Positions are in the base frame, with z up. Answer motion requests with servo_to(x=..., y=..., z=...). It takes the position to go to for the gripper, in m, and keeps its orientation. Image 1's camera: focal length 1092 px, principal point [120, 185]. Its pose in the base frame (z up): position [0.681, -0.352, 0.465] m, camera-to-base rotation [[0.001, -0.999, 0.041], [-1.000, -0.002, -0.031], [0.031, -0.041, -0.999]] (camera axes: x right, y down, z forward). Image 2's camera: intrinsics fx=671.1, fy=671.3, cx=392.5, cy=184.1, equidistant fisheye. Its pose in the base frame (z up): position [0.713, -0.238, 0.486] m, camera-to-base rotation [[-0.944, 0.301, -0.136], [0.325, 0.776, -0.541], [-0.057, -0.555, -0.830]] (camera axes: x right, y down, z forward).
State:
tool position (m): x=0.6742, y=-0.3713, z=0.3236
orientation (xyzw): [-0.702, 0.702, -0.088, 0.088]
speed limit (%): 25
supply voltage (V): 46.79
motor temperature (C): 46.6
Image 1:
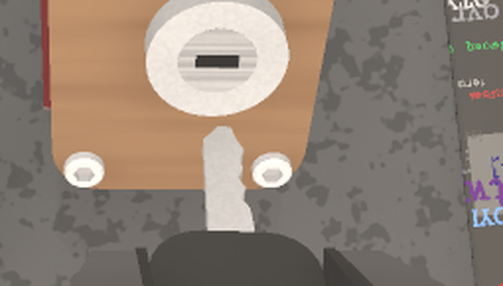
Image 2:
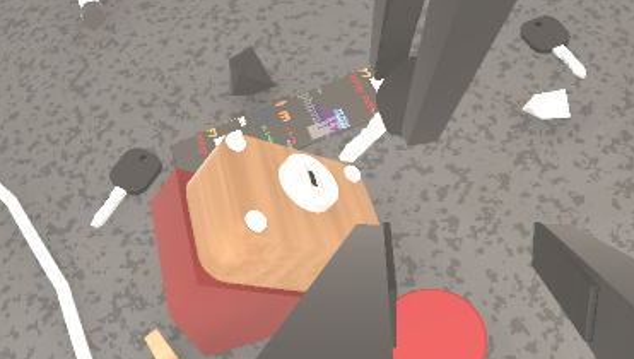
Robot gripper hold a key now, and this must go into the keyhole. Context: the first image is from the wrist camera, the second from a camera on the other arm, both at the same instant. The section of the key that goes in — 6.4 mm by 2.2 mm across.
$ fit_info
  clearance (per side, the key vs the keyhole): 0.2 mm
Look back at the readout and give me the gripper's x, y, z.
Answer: x=0.6742, y=-0.3713, z=0.3236
